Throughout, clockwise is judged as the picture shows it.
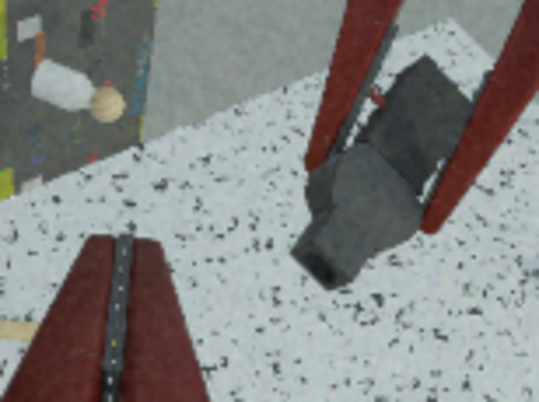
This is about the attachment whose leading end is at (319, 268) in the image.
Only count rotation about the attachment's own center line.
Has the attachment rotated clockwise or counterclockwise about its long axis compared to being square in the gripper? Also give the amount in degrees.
28 degrees clockwise
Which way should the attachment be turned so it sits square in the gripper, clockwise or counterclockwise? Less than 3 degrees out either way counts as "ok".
Counterclockwise
